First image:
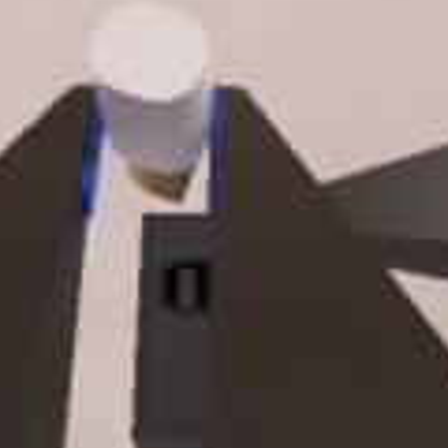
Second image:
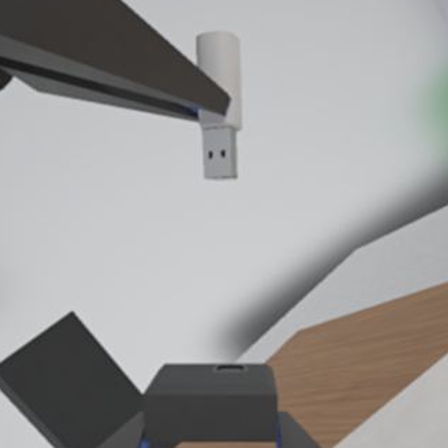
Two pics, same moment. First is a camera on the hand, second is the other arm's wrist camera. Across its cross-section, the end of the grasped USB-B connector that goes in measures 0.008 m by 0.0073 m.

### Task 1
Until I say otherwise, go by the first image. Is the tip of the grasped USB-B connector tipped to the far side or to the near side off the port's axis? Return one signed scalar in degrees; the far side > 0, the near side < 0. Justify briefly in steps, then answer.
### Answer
If it were straight, the grasped USB-B connector would be seen about 23° from end-on
It's seen about 21° from end-on
Its tail end leans 23 - 21 = 2° to the near side, so its tip points to the far side
Answer: 2

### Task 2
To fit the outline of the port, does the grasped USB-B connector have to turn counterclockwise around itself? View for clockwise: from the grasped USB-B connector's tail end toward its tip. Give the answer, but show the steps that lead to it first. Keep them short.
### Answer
Across its tip, its midline runs from (137, 157) to (193, 176)
Matched to the port, that would run from (135, 166) to (195, 167)
So it's rolled about 20° clockwise
Answer: Yes

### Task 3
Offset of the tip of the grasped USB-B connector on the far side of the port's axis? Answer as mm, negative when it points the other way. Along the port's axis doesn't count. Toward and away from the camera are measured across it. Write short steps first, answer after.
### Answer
The first image: tip at (165, 166), port at (186, 286)
The second image: tip at (223, 179), port at (230, 367)
Let g be the gap along the axis, d the offset away from the first image's camera, and s the offset to the right in the first image
s ≈ -0.3 mm
In the first image it looks 14.6 mm out along the axis: 0.3 g + 0.95 d = 14.6
In the second image it looks 51.0 mm out along the axis: 0.97 g + 0.04 d - 0.25 s = 51.0
Solving: g = 52.6 mm, d = -1.2 mm
Answer: -1.2

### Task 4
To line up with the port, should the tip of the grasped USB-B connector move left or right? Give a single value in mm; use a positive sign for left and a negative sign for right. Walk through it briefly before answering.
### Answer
Tip at (165, 166), port at (186, 286)
Gap along the axis ≈ 52.7 mm
Pushed straight in, it lands at (185, 295)
Its miss has a component of 2.2 px left
Scale that way ≈ 6.39 px/mm
Offset = 2.2 / 6.39 = 0.3 mm
Answer: -0.3
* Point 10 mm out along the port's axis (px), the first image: (183, 266)
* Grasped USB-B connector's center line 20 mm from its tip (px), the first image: (156, 100)
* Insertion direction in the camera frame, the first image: [-0.02, 0.46, 0.89]
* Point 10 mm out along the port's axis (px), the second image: (230, 334)
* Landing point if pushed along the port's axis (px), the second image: (225, 367)

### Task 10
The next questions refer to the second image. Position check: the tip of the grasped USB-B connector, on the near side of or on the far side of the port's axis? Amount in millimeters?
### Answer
0.1 mm to the far side
